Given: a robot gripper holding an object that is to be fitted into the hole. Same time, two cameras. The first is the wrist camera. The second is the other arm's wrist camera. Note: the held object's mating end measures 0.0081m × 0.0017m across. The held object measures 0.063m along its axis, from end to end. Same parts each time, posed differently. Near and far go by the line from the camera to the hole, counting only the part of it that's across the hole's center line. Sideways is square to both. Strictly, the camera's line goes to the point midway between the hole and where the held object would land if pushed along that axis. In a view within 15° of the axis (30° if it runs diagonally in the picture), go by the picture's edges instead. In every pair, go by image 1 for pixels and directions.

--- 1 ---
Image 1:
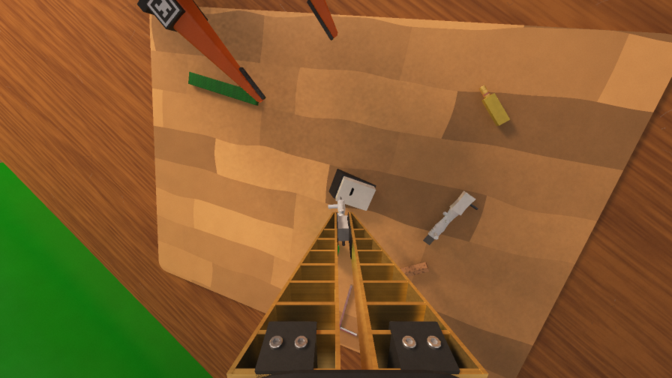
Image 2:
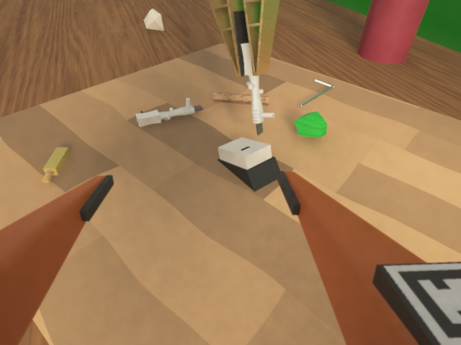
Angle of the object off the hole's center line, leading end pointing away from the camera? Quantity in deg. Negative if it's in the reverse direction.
-1
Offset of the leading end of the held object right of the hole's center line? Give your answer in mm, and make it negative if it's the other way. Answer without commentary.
-12.2
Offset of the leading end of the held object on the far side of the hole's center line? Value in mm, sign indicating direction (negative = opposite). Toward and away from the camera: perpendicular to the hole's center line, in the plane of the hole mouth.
2.4
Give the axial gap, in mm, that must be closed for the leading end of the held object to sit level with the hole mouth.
10.6 mm

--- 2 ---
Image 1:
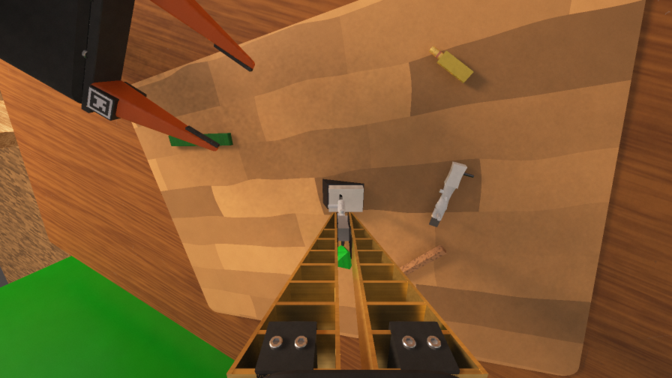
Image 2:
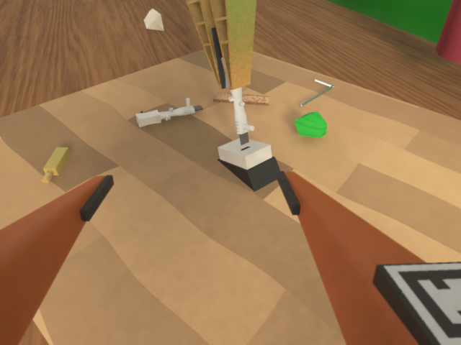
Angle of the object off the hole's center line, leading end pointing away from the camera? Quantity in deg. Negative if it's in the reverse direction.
0
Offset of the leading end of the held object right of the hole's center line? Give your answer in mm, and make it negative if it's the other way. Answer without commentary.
0.0
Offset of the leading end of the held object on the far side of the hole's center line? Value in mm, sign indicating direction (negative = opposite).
0.0
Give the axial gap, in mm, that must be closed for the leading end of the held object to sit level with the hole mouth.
4.0 mm

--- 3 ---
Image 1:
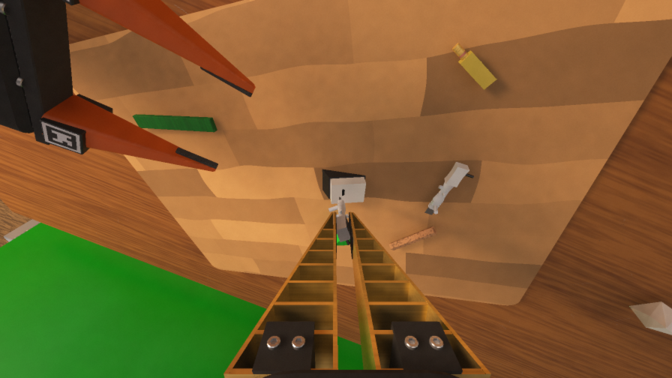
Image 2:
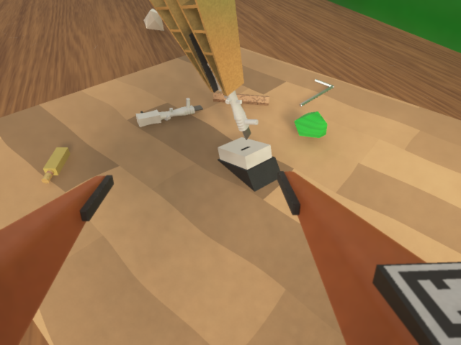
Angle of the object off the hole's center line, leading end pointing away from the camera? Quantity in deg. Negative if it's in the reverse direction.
20
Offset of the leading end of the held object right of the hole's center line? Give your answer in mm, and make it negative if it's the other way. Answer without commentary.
-3.9
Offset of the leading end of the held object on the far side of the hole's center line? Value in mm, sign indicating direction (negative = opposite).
0.7
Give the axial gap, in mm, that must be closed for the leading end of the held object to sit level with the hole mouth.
9.6 mm

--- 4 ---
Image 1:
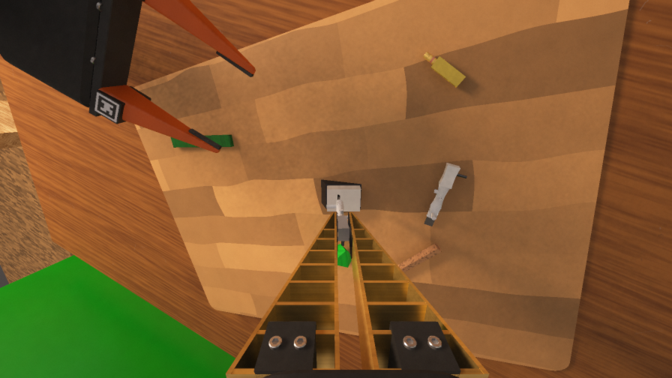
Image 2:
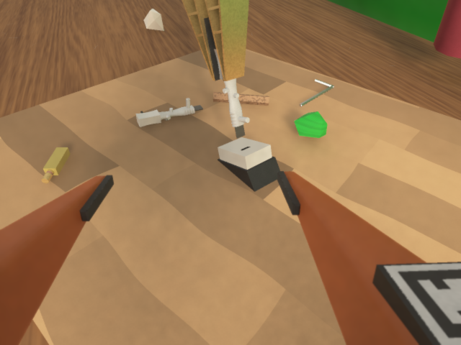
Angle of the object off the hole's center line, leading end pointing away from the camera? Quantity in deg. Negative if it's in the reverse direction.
0
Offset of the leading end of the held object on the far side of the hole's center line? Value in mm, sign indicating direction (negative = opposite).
-2.8
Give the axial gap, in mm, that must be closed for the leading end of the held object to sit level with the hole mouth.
10.3 mm

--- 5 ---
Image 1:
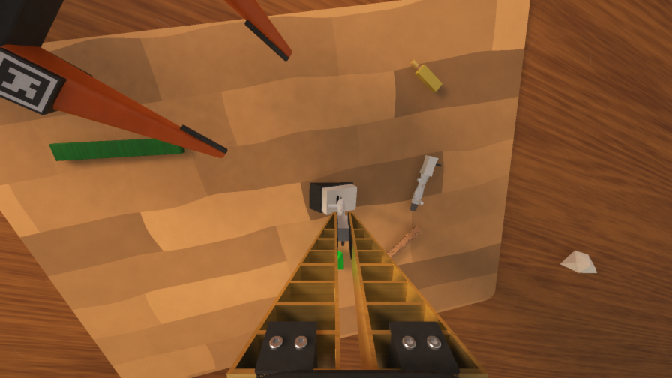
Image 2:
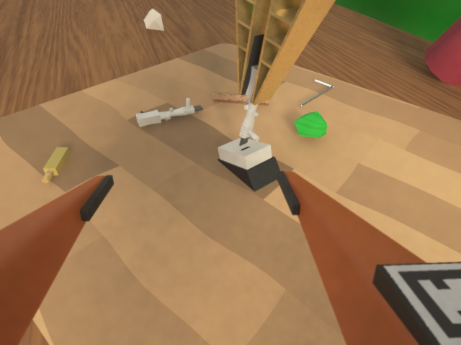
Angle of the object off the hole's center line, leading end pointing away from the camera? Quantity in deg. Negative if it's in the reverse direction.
22
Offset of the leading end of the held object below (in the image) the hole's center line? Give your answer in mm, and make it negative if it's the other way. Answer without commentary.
-1.4
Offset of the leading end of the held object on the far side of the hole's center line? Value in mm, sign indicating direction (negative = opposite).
1.1
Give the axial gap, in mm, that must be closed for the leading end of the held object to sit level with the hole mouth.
3.5 mm

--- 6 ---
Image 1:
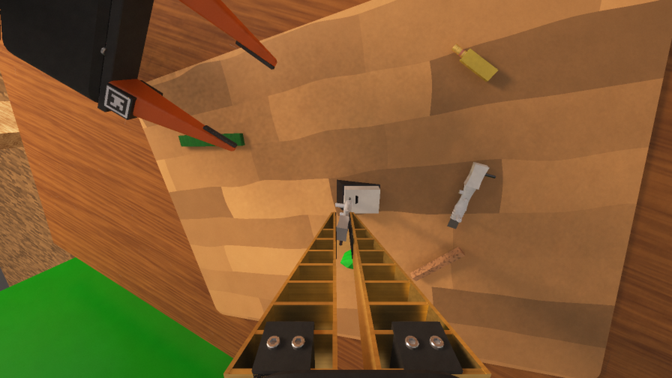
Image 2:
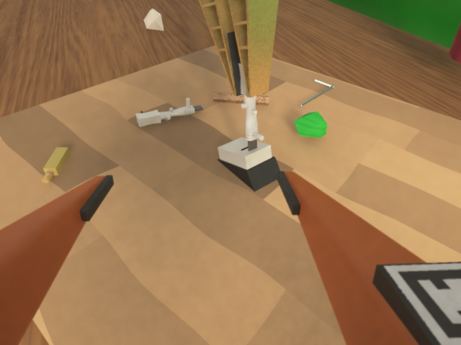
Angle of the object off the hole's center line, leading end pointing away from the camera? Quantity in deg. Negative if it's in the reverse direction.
2
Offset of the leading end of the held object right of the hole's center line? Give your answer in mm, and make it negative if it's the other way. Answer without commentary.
-6.9
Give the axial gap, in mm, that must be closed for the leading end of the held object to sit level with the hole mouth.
0.3 mm
